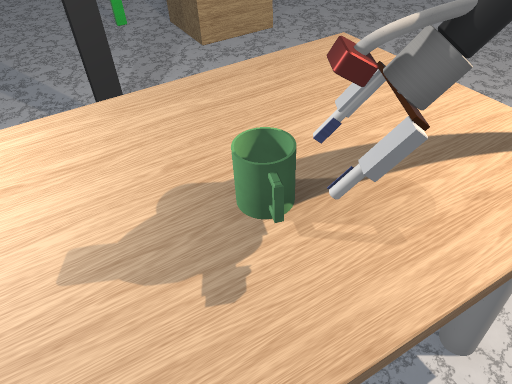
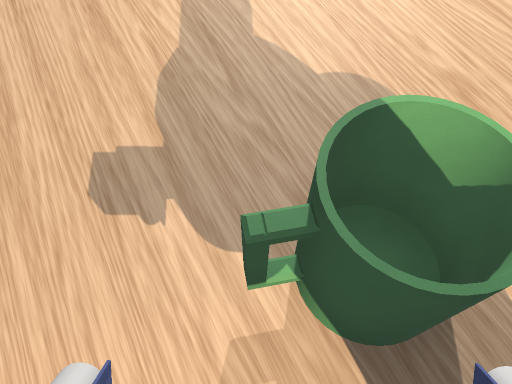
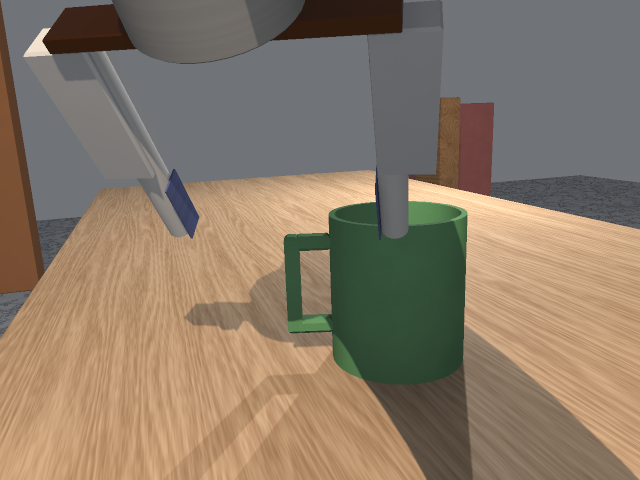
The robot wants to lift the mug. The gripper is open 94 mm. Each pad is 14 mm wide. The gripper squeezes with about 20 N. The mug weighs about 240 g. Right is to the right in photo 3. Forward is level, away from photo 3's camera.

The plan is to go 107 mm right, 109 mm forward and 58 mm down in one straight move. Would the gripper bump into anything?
Yes
